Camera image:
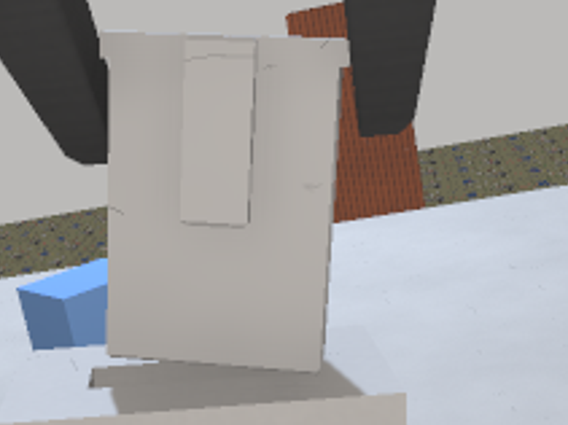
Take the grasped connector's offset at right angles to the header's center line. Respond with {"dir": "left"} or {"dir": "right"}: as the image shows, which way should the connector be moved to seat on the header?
{"dir": "left"}
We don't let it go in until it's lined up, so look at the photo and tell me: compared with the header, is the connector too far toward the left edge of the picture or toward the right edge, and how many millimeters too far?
Toward the right edge, 1.8 mm
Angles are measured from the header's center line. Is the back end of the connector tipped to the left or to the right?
right
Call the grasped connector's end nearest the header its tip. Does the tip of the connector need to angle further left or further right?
Further right
